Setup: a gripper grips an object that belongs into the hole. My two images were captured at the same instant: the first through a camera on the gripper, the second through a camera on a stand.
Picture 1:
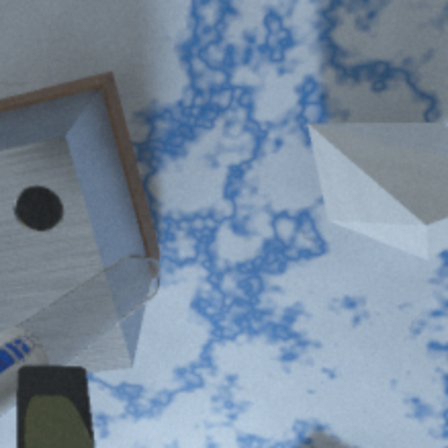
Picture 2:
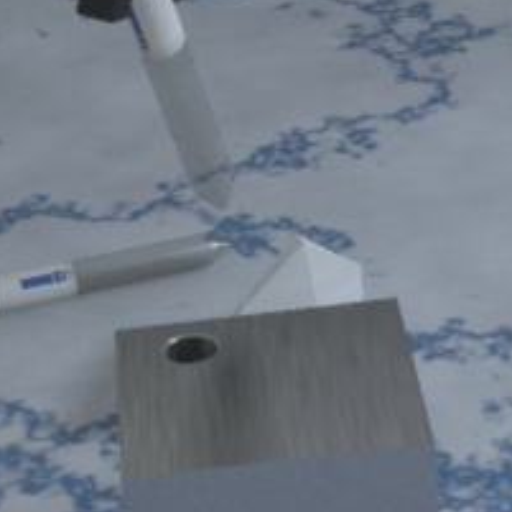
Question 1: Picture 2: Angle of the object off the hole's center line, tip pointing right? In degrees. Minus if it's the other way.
11
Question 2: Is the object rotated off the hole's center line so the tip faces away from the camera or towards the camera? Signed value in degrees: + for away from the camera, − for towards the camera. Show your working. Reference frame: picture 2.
If it were straight, the object would be seen about 63° from end-on
It's seen about 46° from end-on
Its rear end leans 63 - 46 = 17° towards the camera, so its tip points away from the camera
=> 17
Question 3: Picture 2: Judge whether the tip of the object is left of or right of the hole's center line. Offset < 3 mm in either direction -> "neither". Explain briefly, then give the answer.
Tip at (223, 206), hole at (190, 348)
Gap along the axis ≈ 18.4 mm
Pushed straight in, it lands at (231, 280)
Its miss has a component of 48.0 px right
Scale that way ≈ 4.57 px/mm
Offset = 48.0 / 4.57 = 10.5 mm
=> Right
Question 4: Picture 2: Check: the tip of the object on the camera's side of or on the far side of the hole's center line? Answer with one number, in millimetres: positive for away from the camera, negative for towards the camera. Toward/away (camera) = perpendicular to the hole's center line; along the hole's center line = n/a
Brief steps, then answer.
Picture 2: tip at (223, 206), hole at (190, 348)
Picture 1: tip at (155, 265), hole at (38, 210)
Let g be the gap along the axis, d the offset away from picture 2's camera, and s the offset to the right in picture 2
s ≈ 10.5 mm
In picture 2 it looks 29.7 mm out along the axis: 0.86 g + 0.51 d - 0.01 s = 29.7
In picture 1 it looks -3.4 mm out along the axis: 0.44 g - 0.65 d + 0.61 s = -3.4
Solving: g = 18.3 mm, d = 27.5 mm
=> 27.5
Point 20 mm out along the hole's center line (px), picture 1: (16, 245)
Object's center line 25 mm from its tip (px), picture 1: (96, 306)
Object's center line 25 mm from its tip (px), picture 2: (192, 125)
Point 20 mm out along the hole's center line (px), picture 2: (180, 265)
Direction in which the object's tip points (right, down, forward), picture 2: [0.25, 0.58, 0.78]
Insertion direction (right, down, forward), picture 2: [0.09, 0.82, 0.57]
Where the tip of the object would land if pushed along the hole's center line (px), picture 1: (162, 229)
